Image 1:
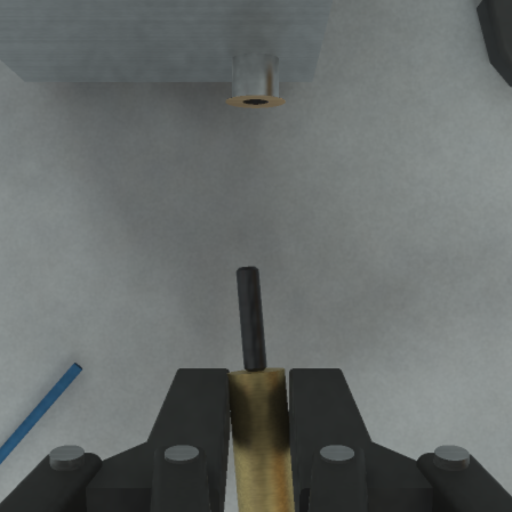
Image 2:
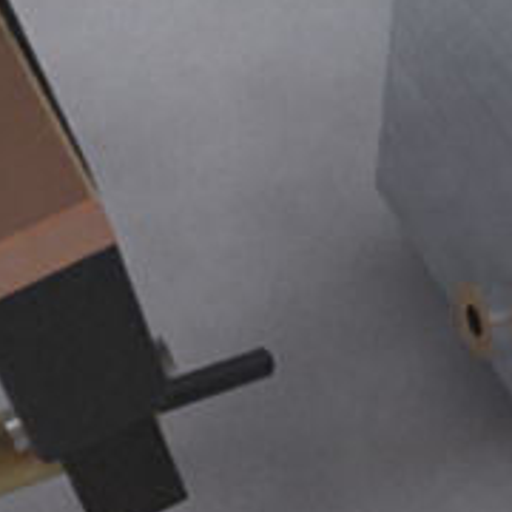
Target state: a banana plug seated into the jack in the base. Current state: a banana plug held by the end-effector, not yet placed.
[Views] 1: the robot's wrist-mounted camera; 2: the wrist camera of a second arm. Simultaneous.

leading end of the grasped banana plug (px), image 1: [247, 266]
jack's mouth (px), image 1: [255, 101]
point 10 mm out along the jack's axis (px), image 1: [255, 158]
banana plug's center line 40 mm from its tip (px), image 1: [266, 499]
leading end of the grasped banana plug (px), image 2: [270, 360]
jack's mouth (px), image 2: [474, 320]
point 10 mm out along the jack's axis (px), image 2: [406, 339]
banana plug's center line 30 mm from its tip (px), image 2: [57, 433]
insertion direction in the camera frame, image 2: [0.93, -0.21, 0.32]
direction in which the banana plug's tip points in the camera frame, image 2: [0.89, -0.25, 0.38]
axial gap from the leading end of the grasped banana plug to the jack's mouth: 29 mm
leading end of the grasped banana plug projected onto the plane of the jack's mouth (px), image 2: [470, 304]
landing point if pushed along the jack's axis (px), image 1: [247, 99]

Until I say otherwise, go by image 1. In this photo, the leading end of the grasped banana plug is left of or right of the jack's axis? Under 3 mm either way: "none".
none

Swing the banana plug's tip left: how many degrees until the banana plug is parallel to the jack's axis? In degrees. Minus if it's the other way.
-5

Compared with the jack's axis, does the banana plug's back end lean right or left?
right

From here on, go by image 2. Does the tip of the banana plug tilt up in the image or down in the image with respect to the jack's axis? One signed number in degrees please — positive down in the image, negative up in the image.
-3
